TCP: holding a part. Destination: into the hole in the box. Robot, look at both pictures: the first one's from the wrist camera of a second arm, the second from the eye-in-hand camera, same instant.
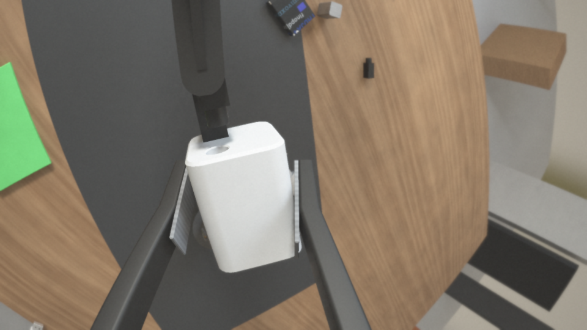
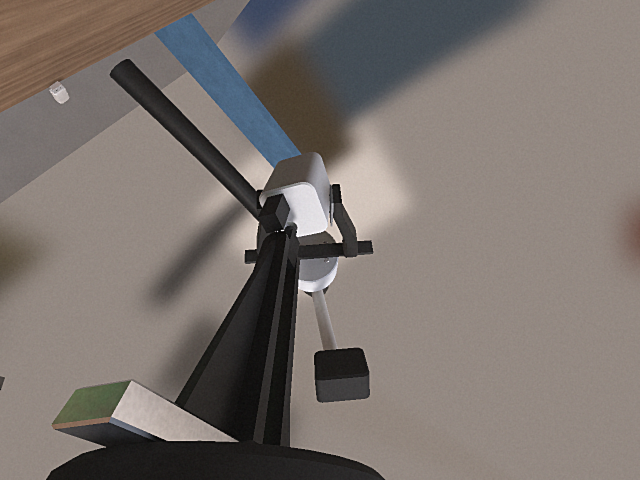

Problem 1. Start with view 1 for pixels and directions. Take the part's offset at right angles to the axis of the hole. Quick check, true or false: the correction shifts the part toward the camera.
True
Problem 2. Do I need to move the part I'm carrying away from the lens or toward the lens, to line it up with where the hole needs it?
I need to move it toward the lens.
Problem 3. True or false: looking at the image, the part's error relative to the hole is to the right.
True
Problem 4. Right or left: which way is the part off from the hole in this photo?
It's off to the right.
